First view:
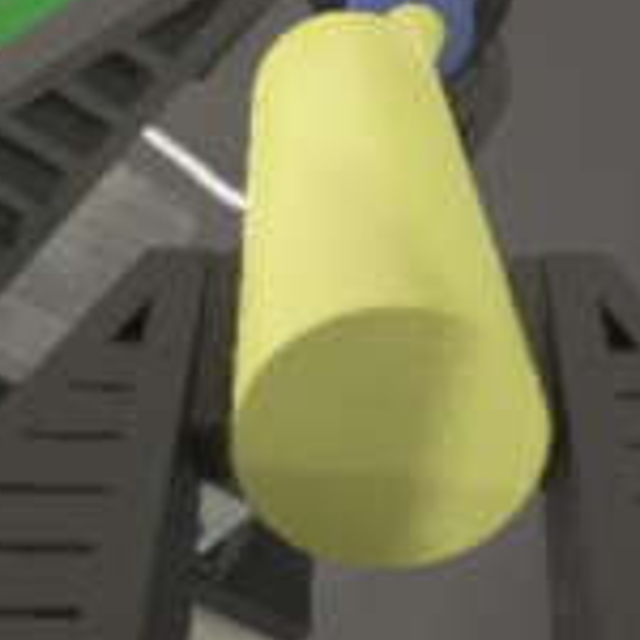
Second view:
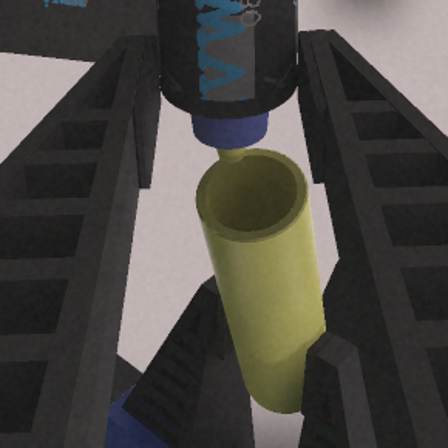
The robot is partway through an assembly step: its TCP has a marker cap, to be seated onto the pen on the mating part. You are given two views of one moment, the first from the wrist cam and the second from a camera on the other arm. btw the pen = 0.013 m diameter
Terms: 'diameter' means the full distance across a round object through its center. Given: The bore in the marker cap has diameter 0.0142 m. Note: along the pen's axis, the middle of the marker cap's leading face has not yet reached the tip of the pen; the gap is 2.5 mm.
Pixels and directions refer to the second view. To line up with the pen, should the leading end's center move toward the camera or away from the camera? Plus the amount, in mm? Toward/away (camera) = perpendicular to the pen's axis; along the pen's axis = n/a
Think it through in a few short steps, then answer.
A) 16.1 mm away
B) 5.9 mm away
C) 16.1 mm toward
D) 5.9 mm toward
The second view: leading end at (251, 191), pen at (231, 155)
The first view: leading end at (347, 102), pen at (412, 64)
Let g be the gap along the axis, d the offset away from the second view's camera, and s the offset to the right in the second view
s ≈ 3.0 mm
In the second view it looks 5.4 mm out along the axis: 0.82 g - 0.57 d + 0.01 s = 5.4
In the first view it looks -6.2 mm across the axis (right is positive): 0.67 d - 0.74 s = -6.2
Solving: g = 2.4 mm, d = -5.9 mm
Final answer: B
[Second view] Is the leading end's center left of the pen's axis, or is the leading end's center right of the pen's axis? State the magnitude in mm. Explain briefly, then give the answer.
Leading end at (251, 191), pen at (231, 155)
Gap along the axis ≈ 2.5 mm
Pushed straight on, it lands at (251, 177)
Its miss has a component of 19.4 px right
Scale that way ≈ 6.4 px/mm
Offset = 19.4 / 6.4 = 3.0 mm
Final answer: right, 3.0 mm
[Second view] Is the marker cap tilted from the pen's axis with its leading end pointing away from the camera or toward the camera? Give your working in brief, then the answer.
Leading end at (251, 191)
50 mm back along its center line: (283, 353)
If it were straight, that would be at (255, 422)
The difference has a component of 60.0 px away from the camera
At about 4.73 px/mm, that's 60.0 / 4.73 = 12.7 mm
Its back end leans asin(12.7 / 50) = 15° that way, so its leading end points toward the camera
Final answer: toward
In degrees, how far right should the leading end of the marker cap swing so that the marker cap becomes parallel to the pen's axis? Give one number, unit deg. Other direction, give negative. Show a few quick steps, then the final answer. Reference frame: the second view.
Leading end at (251, 191)
50 mm back along its center line: (283, 353)
If it were straight, that would be at (255, 422)
The difference has a component of 31.6 px right
At about 5.37 px/mm, that's 31.6 / 5.37 = 5.9 mm
Its back end leans asin(5.9 / 50) = 7° that way, so its leading end points left
Final answer: 7
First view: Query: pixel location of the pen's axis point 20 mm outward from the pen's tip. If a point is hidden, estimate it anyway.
(415, 201)
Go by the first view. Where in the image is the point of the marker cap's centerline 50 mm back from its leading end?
(384, 393)
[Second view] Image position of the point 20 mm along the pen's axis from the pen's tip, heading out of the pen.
(234, 255)
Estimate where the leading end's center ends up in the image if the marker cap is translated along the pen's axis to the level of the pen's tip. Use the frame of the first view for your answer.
(347, 86)
